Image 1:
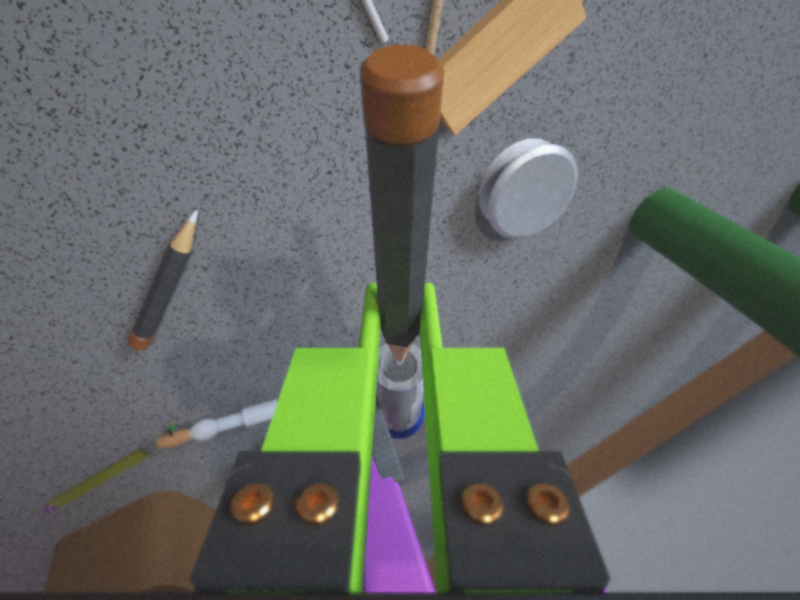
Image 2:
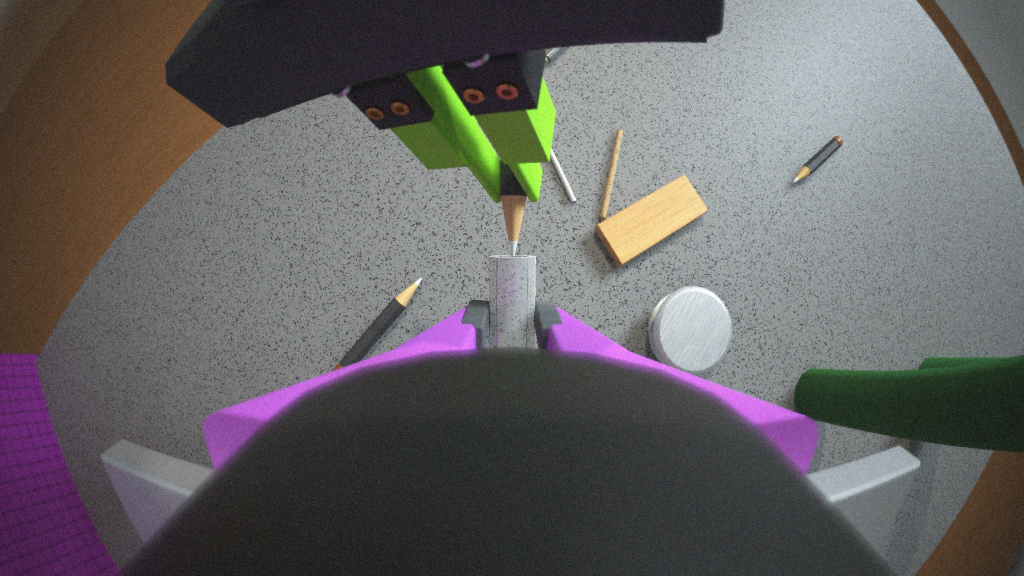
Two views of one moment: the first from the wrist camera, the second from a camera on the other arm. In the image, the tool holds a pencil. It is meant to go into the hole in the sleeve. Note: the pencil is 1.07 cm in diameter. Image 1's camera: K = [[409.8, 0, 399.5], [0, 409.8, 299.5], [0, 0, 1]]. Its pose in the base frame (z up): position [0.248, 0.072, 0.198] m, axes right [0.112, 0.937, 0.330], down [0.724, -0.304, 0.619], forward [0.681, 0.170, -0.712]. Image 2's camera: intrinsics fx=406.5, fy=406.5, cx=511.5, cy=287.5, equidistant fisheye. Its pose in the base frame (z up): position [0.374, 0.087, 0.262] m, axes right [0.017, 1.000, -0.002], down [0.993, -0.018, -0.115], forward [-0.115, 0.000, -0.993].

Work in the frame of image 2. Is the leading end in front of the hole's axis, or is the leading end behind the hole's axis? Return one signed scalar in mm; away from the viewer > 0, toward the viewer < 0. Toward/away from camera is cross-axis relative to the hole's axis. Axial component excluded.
0.1
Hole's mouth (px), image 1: [399, 364]
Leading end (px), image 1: [399, 364]
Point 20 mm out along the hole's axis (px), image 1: [399, 333]
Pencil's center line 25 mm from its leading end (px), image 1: [399, 322]
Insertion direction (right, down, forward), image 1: [0.00, 0.55, 0.84]
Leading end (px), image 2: [512, 255]
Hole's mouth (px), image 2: [512, 256]
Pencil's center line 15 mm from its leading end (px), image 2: [513, 213]
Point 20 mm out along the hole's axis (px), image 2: [512, 199]
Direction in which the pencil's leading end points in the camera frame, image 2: [-0.01, 0.99, 0.14]
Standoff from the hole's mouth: 0.2 mm
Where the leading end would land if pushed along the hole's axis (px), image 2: [512, 256]
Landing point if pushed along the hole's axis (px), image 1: [399, 364]
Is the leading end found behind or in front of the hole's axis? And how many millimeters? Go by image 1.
0.2 mm behind
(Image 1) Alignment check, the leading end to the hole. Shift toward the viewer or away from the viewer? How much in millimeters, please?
0.2 mm toward
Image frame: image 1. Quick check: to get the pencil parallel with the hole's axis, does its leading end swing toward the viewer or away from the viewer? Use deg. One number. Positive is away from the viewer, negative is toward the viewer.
0
